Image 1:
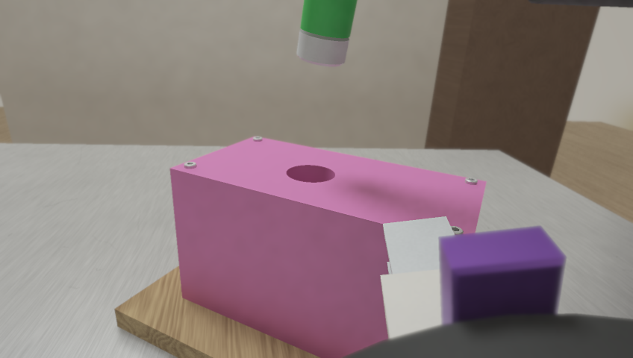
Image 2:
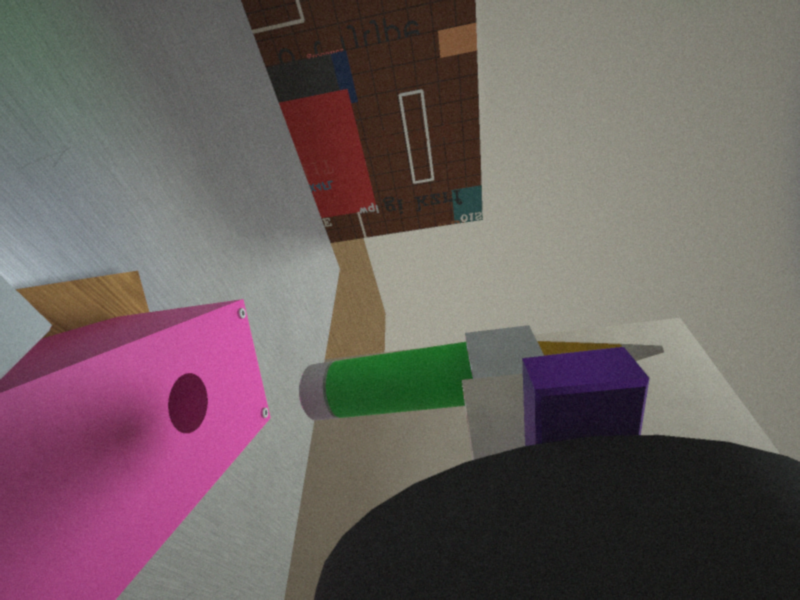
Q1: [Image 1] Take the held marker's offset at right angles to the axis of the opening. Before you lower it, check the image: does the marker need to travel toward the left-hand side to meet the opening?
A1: Yes
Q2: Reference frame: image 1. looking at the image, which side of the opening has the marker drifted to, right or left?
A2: right
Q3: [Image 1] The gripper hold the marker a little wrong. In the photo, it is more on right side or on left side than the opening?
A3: Right side
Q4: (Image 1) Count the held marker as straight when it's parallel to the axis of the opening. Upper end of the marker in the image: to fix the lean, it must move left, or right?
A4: left
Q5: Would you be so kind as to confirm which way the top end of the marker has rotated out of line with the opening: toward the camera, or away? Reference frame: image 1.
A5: Toward
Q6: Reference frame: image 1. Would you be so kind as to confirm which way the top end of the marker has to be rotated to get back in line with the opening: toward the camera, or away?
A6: Away
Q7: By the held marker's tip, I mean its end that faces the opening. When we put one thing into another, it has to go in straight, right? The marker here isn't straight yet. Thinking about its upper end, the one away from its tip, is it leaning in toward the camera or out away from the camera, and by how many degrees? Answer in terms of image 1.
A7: In toward the camera, 9 degrees.
